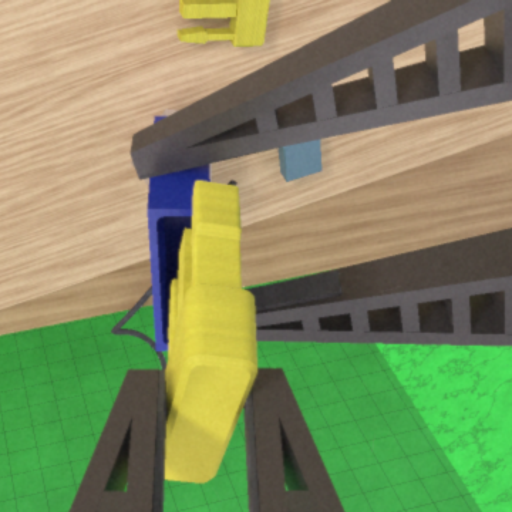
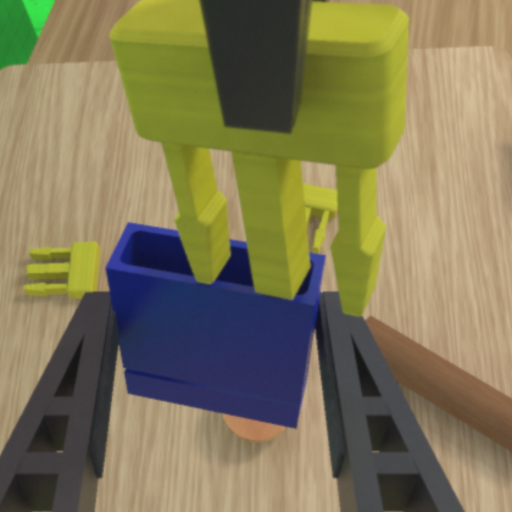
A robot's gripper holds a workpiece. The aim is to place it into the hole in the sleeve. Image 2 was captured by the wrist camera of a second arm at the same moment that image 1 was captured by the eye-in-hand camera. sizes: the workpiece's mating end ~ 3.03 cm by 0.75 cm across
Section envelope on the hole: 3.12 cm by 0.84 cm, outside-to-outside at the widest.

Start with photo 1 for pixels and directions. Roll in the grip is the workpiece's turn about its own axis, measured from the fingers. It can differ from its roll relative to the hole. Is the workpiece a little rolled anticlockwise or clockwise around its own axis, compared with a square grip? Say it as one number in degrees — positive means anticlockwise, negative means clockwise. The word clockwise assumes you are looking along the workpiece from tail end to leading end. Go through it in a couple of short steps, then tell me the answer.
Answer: Across its leading end, its midline runs from (182, 238) to (222, 244)
Square in the fingers, that would run from (181, 241) to (223, 241)
So it's rolled about 11° clockwise
Answer: -11
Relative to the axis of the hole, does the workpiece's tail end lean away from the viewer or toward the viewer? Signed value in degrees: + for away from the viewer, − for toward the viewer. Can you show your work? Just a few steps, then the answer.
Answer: Leading end at (202, 241)
30 mm back along its center line: (201, 373)
If it were straight, that would be at (203, 352)
The difference has a component of 22.4 px away from the viewer
At about 4.62 px/mm, that's 22.4 / 4.62 = 4.8 mm
Its tail end leans asin(4.8 / 30) = 9° that way, so its leading end points toward the viewer
Answer: 9
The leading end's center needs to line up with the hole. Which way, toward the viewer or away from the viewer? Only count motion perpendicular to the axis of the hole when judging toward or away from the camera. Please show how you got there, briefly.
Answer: Photo 1: leading end at (202, 241), hole at (181, 285)
Photo 2: leading end at (283, 281), hole at (216, 261)
Let g be the gap along the axis, d the offset away from photo 1's camera, and s the offset to the right in photo 1
s ≈ 3.9 mm
In photo 1 it looks -8.0 mm out along the axis: 0.61 g + 0.79 d - 0.02 s = -8.0
In photo 2 it looks 10.3 mm across the axis (right is positive): -0.96 d - 0.28 s = 10.3
Solving: g = 2.4 mm, d = -11.9 mm
Answer: away
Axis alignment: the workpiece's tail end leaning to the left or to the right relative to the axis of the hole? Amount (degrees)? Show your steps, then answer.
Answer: Leading end at (202, 241)
30 mm back along its center line: (201, 373)
If it were straight, that would be at (203, 352)
The difference has a component of 1.1 px to the left
At about 6.29 px/mm, that's 1.1 / 6.29 = 0.2 mm
Its tail end leans asin(0.2 / 30) = 0° that way
Answer: 0°
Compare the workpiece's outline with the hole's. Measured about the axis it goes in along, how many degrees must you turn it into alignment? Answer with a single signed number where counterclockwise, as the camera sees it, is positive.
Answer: +11 degrees
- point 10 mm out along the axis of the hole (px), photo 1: (180, 318)
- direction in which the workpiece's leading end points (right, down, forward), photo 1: [0.02, -0.82, 0.57]
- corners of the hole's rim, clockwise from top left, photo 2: (133, 229), (315, 259), (306, 296), (117, 262)
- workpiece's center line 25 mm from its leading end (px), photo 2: (265, 140)
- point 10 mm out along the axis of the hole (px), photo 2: (215, 214)
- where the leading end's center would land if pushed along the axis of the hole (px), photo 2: (282, 292)
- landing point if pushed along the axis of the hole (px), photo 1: (202, 234)
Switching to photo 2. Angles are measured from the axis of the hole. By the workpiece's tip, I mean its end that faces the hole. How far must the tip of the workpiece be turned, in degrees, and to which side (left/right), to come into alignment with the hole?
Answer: 9 degrees, left
